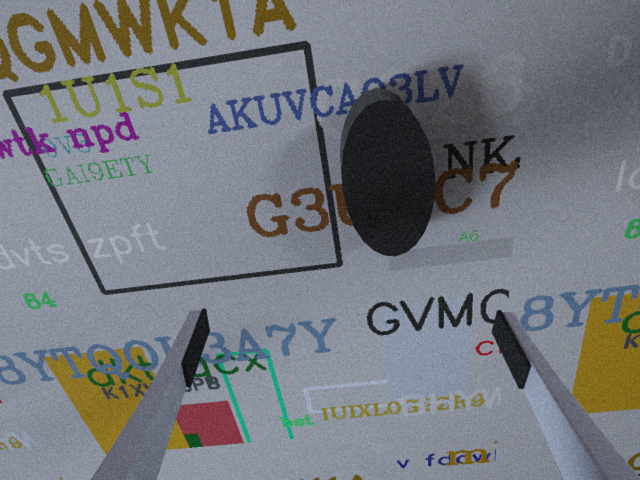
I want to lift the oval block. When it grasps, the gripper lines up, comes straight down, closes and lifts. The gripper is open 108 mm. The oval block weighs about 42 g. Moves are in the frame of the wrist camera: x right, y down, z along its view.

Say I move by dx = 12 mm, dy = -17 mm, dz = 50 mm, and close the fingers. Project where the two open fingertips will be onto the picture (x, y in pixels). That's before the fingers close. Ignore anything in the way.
(259, 265) and (478, 266)

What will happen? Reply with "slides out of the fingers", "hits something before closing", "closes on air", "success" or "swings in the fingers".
closes on air
